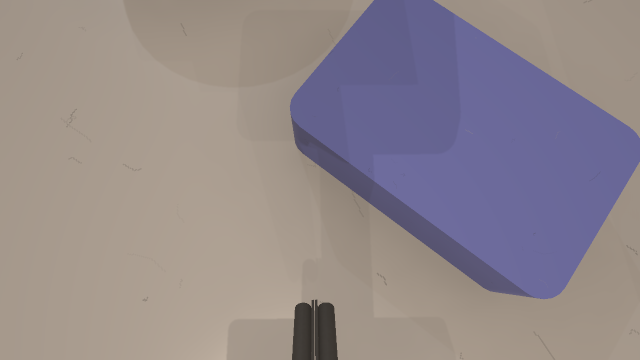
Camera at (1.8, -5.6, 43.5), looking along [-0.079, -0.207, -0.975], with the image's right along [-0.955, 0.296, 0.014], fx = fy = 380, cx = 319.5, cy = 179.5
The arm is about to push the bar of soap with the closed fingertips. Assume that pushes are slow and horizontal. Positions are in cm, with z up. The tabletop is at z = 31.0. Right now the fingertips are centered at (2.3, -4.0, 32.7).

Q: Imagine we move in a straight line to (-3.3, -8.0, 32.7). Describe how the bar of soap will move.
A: It slides along with almost no turn.
